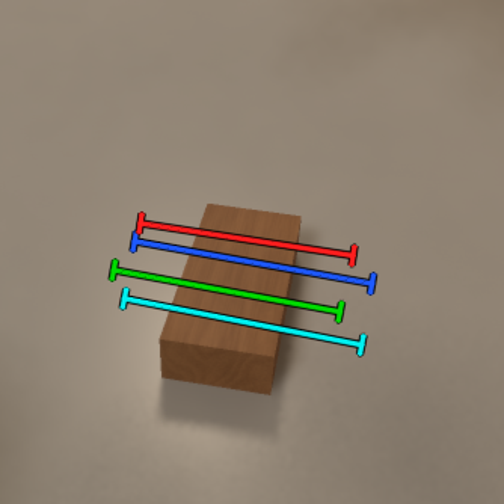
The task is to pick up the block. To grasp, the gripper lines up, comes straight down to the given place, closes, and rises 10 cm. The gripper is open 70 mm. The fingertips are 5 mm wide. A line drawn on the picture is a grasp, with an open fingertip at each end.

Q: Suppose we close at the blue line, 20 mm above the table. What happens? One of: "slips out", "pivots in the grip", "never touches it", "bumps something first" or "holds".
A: never touches it
